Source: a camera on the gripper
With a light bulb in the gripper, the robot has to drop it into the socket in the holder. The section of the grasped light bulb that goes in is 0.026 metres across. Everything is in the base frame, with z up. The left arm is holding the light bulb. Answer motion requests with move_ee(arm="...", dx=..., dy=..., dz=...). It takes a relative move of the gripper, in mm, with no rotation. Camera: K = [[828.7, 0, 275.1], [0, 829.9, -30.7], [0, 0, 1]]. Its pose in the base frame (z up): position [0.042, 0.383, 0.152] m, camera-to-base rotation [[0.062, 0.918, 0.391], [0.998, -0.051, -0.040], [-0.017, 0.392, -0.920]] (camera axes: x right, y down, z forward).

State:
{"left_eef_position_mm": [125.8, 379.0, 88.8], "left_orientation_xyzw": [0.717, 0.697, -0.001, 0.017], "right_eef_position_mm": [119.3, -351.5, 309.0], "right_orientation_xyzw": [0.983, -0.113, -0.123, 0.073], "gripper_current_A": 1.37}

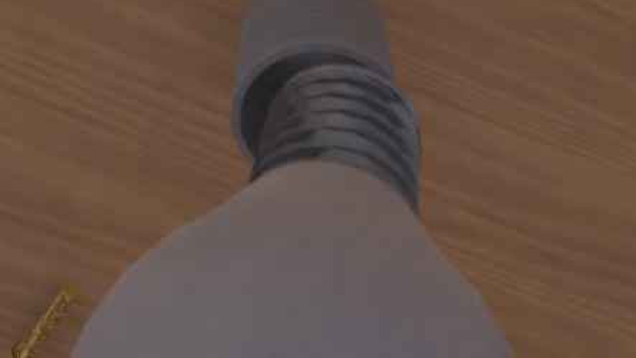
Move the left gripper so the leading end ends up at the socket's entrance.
move_ee(arm="left", dx=1.5, dy=-4.6, dz=-3.5)
